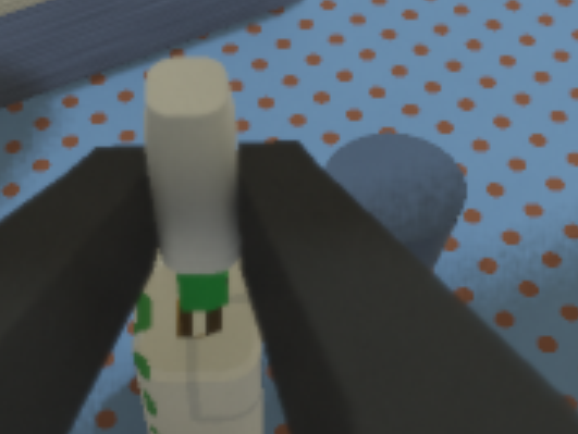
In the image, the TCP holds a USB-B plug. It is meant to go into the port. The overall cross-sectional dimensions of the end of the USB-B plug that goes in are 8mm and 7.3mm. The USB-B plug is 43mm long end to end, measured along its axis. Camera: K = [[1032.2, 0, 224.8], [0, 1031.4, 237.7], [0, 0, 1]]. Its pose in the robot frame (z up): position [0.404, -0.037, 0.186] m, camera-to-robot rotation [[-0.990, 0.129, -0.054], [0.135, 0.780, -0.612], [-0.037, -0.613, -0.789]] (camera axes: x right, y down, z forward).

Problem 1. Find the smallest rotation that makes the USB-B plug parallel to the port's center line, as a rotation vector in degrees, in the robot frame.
[0, 0, 0]

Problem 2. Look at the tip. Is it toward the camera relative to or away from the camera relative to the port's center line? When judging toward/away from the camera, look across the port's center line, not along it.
toward

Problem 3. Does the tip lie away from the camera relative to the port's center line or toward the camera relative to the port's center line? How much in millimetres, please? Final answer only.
toward, 4.5 mm

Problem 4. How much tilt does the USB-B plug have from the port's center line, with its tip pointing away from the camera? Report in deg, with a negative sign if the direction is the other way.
0

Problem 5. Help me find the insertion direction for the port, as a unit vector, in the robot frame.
[0.00, 0.00, -1.00]

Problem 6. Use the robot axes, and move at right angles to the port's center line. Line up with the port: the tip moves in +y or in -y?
-y
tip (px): (205, 290)
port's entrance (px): (199, 316)
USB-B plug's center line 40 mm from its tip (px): (188, 106)
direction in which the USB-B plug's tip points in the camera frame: [0.04, 0.61, 0.79]
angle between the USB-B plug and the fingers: 55°
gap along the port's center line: 13.8 mm
